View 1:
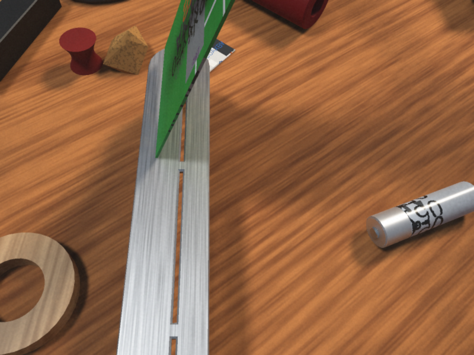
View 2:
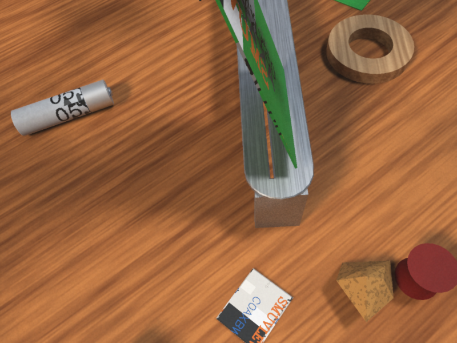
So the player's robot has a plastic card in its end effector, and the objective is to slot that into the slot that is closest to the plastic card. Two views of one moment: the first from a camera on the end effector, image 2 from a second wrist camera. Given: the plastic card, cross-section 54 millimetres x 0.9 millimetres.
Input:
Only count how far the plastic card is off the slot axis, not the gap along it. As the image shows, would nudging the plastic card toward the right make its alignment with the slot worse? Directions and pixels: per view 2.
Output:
Yes

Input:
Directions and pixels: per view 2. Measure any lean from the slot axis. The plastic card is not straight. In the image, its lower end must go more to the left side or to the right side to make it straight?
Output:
left

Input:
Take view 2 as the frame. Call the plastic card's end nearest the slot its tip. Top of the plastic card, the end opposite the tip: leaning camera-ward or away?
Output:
Away

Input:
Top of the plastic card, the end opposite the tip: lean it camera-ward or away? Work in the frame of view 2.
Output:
Camera-ward

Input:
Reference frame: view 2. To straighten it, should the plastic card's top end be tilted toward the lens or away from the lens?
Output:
Toward the lens, 3 degrees.
